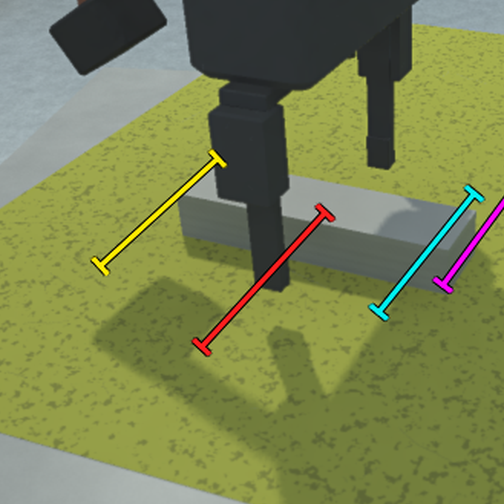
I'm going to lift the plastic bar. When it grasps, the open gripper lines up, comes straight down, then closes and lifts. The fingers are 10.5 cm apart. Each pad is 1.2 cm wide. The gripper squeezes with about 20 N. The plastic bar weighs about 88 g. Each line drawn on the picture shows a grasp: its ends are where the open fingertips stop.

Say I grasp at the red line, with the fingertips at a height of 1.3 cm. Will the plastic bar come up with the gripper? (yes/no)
no
